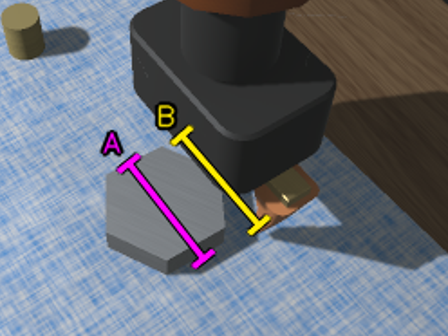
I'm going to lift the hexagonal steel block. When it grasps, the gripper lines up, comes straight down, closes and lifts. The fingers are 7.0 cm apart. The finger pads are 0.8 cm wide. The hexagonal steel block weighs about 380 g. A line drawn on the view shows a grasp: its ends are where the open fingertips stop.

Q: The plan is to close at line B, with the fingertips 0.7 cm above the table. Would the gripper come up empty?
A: Yes
